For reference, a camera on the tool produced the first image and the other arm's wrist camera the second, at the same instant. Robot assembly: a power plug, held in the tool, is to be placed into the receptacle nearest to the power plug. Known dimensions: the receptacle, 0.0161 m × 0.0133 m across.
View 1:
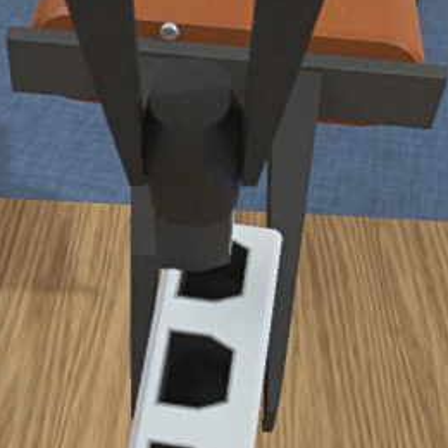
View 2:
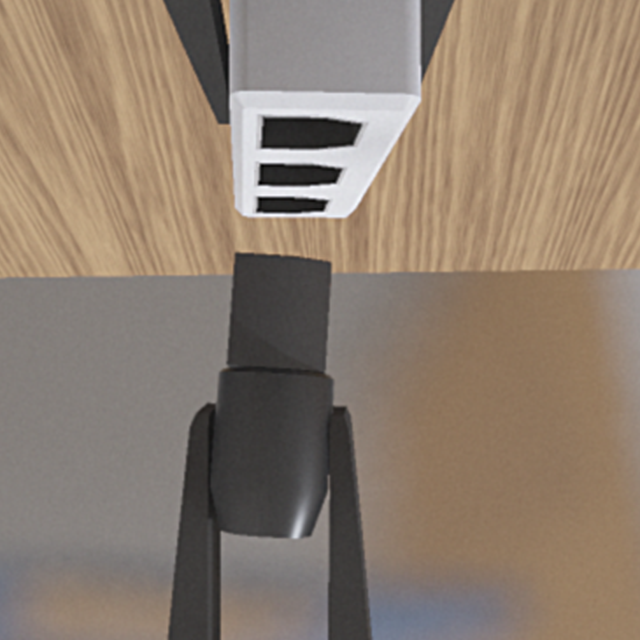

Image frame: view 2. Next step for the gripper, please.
Tilt the power plug's rear end 4° right and 3° away from the camera, pivoting on its tip. Twist it 3° clockwise, as seen from its rear end. Move the power plug 3.6 mm right and 4.7 mm towards the camera. Then guide it straight in.
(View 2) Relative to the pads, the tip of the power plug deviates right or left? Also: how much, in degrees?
2° right
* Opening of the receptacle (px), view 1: [214, 267]
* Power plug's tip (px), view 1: [197, 237]
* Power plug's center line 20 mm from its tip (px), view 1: [194, 166]
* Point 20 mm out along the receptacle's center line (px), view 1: [219, 211]
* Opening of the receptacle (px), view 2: [309, 134]
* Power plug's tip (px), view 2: [284, 265]
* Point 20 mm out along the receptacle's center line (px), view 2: [310, 279]
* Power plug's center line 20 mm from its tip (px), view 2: [274, 407]
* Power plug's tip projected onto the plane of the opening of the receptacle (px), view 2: [284, 143]
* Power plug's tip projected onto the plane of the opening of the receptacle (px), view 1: [195, 284]
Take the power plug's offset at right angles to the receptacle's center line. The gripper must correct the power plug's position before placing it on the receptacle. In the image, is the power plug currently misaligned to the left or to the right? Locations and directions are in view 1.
To the left
